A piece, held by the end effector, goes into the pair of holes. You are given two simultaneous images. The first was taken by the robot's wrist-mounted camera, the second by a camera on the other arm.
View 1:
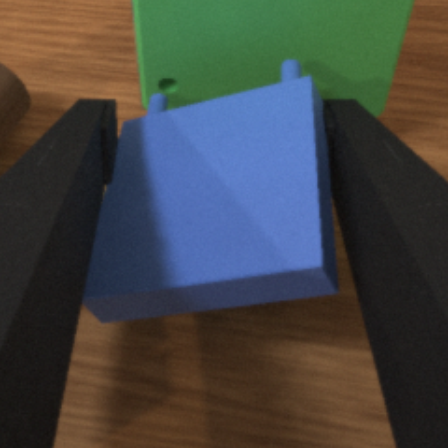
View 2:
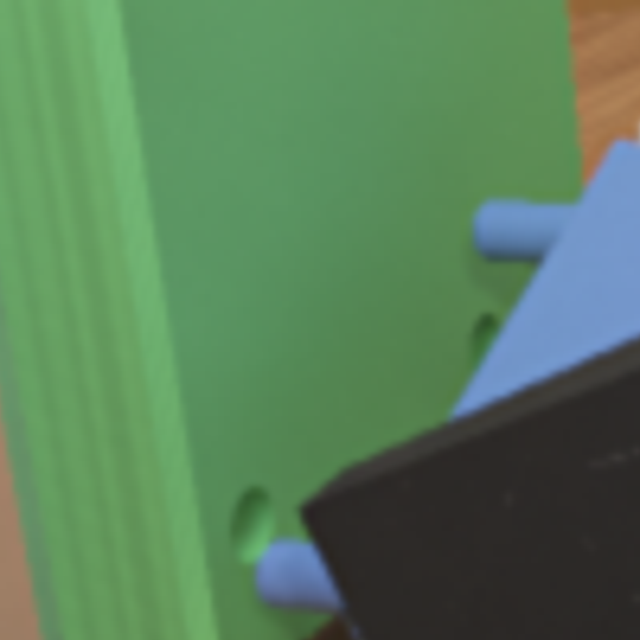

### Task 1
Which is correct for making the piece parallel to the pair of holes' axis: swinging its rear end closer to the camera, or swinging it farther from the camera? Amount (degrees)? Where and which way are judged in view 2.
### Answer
Farther, 3.8°
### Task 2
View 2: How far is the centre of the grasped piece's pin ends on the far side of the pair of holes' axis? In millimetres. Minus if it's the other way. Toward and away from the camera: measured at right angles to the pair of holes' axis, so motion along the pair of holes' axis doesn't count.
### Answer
-6.3
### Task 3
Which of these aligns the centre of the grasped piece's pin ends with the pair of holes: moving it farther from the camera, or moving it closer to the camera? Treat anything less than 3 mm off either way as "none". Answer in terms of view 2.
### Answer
Farther
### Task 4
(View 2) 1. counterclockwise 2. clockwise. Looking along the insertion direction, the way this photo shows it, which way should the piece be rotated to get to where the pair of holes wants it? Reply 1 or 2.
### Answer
2
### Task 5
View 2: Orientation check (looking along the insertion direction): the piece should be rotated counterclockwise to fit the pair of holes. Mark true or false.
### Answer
False
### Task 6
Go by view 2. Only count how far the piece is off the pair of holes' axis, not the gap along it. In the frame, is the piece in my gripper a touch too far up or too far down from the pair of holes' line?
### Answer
up
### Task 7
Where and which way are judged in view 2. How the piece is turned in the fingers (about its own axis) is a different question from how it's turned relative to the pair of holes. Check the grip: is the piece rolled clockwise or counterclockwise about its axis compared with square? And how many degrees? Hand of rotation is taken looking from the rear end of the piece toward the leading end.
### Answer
Counterclockwise, 24.0°
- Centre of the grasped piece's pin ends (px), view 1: (223, 82)
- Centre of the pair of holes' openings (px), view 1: (237, 86)
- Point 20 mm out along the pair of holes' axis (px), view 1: (238, 138)
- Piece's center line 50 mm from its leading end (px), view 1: (208, 233)
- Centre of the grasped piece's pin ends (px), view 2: (384, 392)
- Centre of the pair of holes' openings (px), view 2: (377, 428)
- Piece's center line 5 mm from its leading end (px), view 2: (435, 397)
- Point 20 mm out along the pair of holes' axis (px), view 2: (584, 446)
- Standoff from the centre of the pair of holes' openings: 3.8 mm
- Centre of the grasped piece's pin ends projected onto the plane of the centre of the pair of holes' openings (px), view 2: (345, 389)
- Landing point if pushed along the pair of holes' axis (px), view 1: (223, 73)
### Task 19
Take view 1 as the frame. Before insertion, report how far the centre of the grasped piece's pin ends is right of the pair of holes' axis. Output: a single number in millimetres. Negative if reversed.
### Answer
-4.3
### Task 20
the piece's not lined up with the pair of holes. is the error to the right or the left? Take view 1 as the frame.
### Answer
to the left
